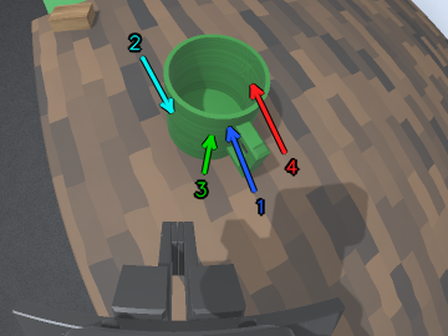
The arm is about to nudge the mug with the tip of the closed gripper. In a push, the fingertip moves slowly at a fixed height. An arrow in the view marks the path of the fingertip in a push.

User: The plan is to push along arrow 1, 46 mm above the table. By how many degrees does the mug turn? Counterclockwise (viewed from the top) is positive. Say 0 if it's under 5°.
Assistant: 0
